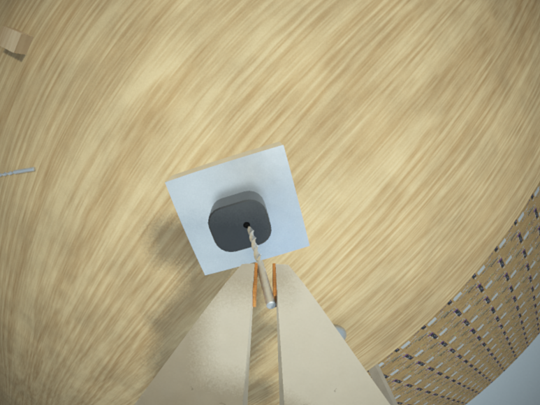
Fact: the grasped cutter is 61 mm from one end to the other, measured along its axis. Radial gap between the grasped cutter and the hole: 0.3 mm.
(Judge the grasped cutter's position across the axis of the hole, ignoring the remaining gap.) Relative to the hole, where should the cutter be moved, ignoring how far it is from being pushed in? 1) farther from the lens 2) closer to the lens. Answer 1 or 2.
1

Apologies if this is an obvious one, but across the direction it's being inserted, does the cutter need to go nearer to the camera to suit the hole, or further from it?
further

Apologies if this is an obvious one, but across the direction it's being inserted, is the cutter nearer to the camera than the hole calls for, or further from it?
nearer

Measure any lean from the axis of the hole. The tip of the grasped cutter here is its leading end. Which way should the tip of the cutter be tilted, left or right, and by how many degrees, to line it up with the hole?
Right, 5 degrees

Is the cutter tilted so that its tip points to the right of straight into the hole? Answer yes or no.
no

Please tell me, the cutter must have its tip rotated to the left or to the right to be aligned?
To the right.

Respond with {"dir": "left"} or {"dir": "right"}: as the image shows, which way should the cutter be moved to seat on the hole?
{"dir": "left"}

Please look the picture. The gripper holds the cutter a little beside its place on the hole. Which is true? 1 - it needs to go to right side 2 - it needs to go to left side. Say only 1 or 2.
2
